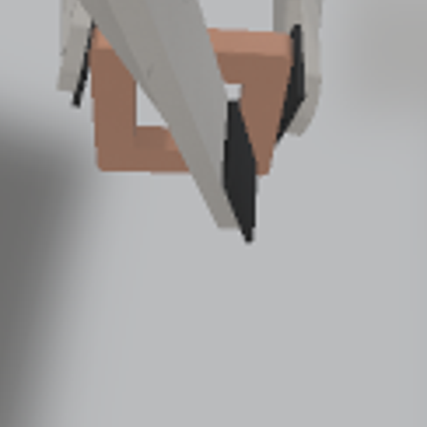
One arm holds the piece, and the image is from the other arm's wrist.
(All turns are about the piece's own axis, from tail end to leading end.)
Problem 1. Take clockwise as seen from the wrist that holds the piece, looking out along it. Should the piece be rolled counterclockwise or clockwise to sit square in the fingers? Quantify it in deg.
Counterclockwise, 13 degrees
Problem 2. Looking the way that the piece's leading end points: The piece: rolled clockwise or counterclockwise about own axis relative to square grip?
Clockwise
